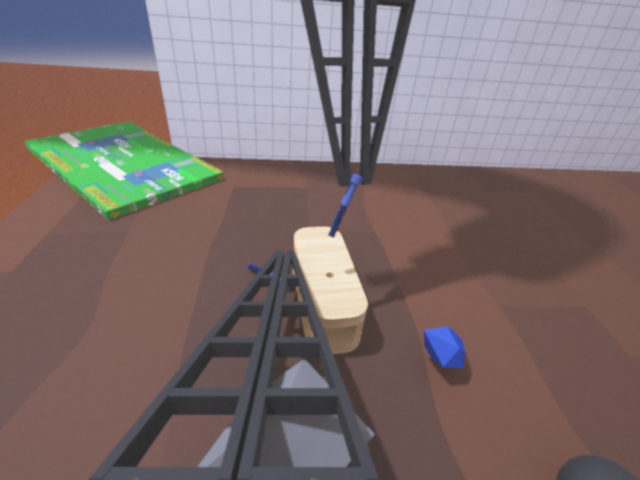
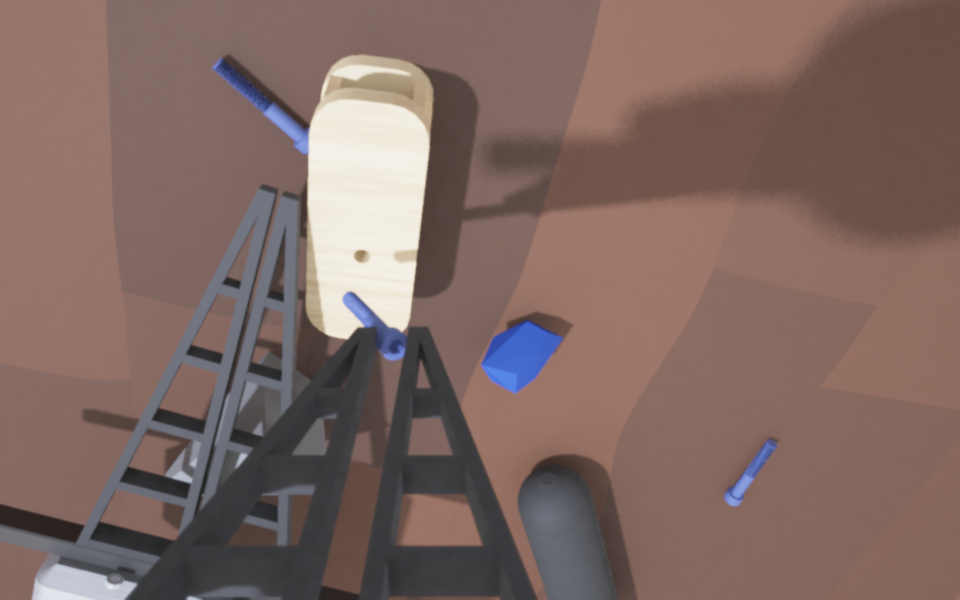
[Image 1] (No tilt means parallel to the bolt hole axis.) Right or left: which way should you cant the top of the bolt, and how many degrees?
Left, 17 degrees
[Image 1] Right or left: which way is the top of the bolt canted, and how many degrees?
Right, 17 degrees
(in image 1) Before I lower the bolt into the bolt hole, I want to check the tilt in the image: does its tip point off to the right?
No
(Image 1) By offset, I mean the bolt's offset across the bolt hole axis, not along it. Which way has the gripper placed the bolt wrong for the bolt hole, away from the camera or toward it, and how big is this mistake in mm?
Away from the camera, 2.8 mm.
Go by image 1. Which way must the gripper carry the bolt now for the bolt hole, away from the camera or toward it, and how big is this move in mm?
Toward the camera, 2.8 mm.
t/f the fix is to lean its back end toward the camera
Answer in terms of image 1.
true
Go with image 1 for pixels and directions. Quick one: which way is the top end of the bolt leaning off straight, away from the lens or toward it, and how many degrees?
Away from the lens, 26°
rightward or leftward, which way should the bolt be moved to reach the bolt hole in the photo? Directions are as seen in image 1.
rightward
